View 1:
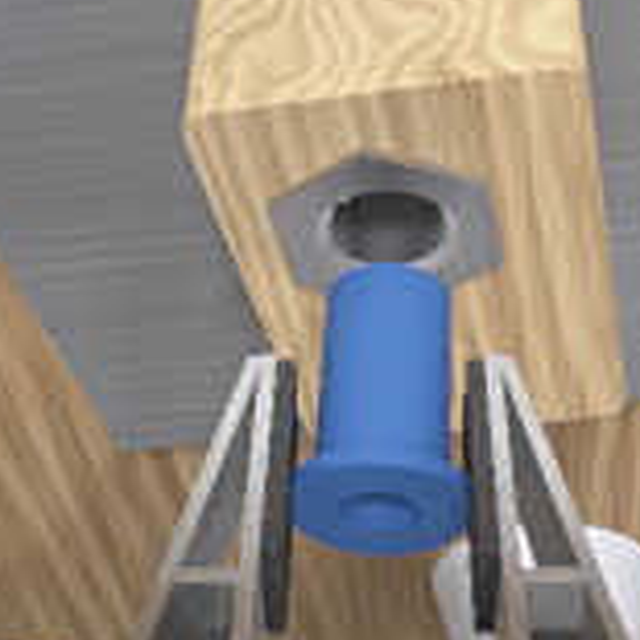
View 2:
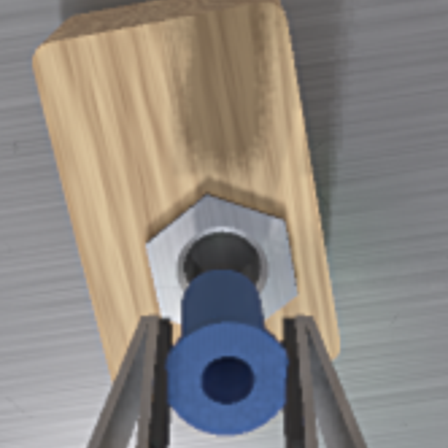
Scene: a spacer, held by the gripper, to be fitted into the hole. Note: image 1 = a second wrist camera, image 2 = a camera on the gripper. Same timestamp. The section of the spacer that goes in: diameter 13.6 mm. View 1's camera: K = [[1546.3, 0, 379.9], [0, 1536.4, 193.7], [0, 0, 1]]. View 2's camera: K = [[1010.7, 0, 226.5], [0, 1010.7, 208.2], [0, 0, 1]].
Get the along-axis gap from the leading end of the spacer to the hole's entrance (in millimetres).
11 mm

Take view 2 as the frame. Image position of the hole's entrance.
[222, 270]

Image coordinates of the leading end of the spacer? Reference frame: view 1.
[389, 301]

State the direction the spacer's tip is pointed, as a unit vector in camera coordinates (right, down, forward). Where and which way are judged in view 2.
[-0.04, -0.33, 0.94]

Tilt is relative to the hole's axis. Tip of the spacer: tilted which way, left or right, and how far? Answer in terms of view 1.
2° to the right

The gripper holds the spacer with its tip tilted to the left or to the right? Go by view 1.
The tip is tilted to the right.

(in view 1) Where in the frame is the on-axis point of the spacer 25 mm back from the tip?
[379, 508]

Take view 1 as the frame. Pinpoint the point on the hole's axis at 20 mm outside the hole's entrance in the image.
[388, 386]

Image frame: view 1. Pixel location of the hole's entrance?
[387, 237]

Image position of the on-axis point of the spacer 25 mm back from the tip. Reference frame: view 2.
[227, 379]

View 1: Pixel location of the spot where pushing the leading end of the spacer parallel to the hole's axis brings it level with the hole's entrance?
[389, 225]

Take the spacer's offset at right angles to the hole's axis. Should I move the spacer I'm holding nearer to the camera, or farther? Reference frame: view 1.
I should move it farther.

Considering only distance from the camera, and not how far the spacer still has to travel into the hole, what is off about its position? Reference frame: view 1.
It is too close to the camera

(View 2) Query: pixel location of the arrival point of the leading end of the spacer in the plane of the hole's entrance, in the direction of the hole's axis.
[221, 281]

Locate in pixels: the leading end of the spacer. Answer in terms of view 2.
[221, 306]

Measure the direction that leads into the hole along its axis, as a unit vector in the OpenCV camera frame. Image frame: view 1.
[0.00, -0.76, 0.65]

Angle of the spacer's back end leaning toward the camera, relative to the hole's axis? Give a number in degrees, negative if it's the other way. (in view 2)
0
